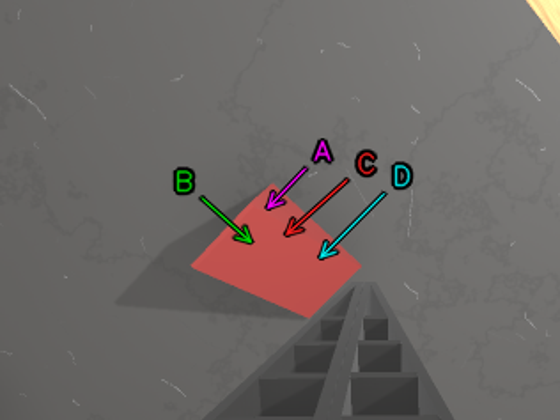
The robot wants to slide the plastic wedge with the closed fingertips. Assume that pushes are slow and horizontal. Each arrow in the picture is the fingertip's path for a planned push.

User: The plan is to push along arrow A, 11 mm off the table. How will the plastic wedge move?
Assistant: It slides, and turns counterclockwise by about 20° (seen from above).
